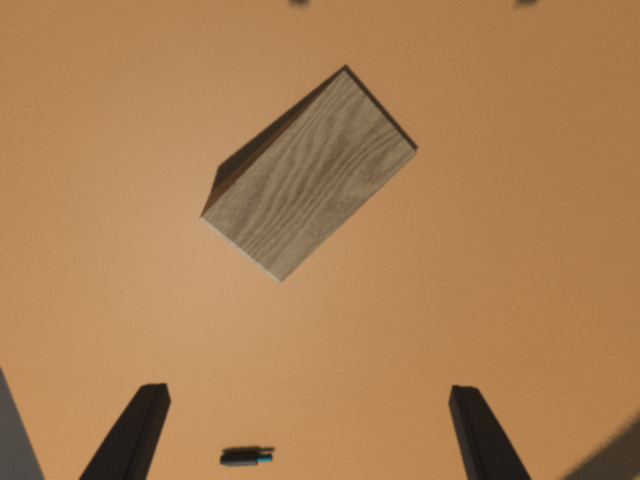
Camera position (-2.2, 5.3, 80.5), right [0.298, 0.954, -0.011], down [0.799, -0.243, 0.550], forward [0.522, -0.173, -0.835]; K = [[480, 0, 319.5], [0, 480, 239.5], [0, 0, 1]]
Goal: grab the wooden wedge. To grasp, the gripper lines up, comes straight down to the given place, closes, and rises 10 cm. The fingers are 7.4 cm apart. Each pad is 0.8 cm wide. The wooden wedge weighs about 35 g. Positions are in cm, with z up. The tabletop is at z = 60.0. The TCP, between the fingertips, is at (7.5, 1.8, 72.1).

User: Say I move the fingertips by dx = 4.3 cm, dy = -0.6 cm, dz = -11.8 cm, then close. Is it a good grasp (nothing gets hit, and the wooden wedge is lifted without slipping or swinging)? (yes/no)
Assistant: no
